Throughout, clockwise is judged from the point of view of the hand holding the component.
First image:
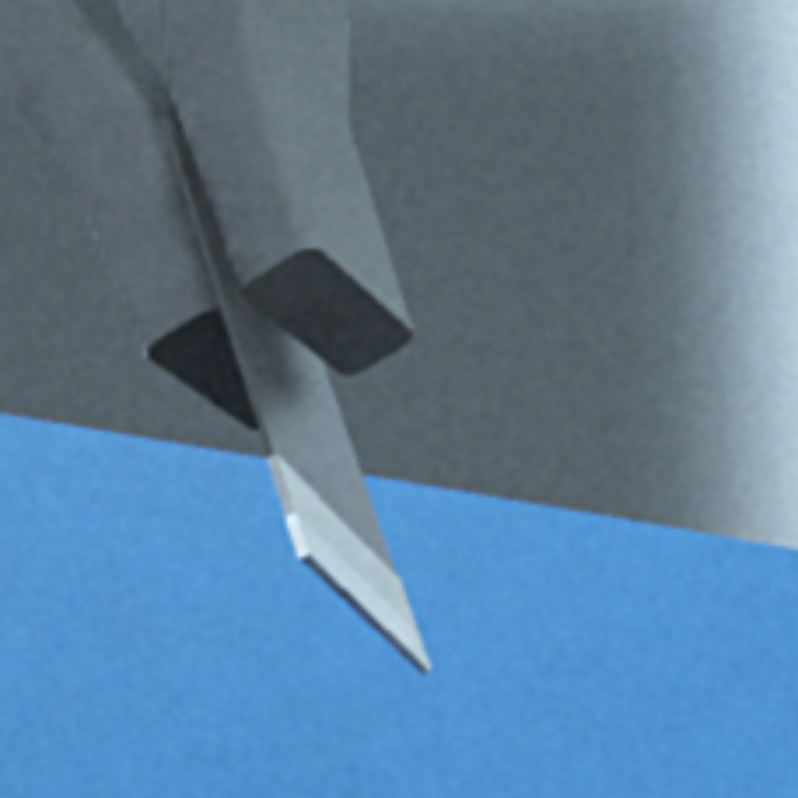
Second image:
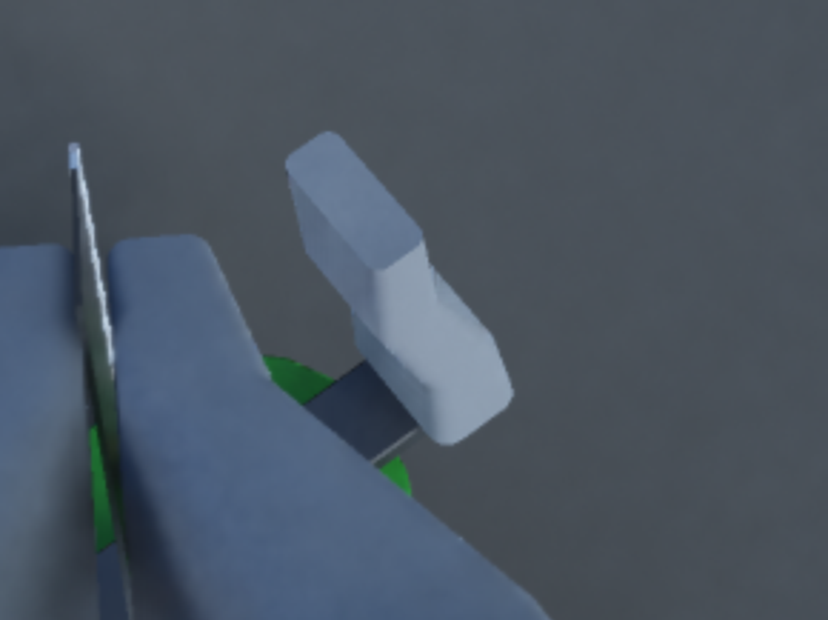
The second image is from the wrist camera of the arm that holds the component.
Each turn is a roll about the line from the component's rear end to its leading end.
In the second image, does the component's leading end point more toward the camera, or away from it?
Away
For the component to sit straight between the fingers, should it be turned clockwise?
Yes
